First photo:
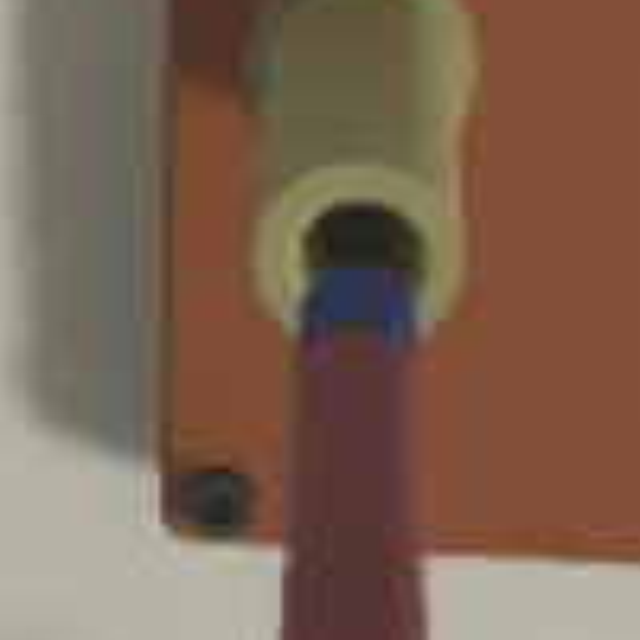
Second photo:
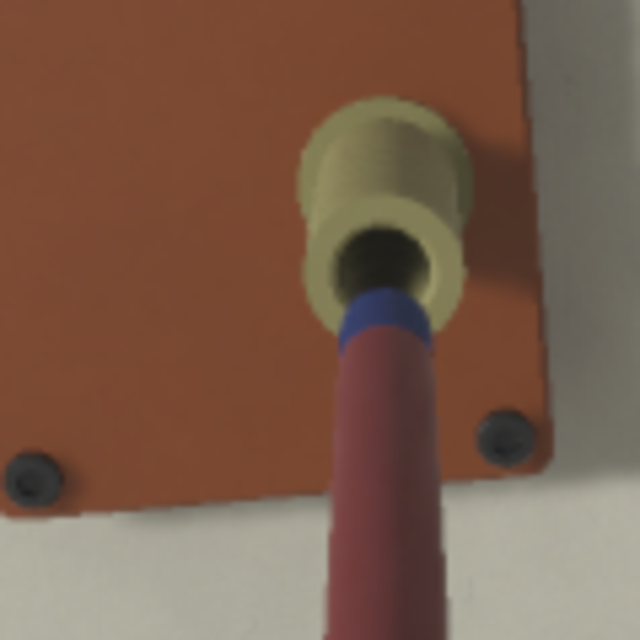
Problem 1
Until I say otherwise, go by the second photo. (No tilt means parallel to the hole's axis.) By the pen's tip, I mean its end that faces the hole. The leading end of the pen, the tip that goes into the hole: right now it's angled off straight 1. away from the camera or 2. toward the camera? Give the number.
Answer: 2
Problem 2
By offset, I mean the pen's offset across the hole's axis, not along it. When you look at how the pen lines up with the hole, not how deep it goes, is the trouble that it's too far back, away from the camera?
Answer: Yes
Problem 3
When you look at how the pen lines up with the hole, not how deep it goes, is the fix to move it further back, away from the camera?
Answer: No
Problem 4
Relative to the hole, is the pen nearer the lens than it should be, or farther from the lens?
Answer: Farther
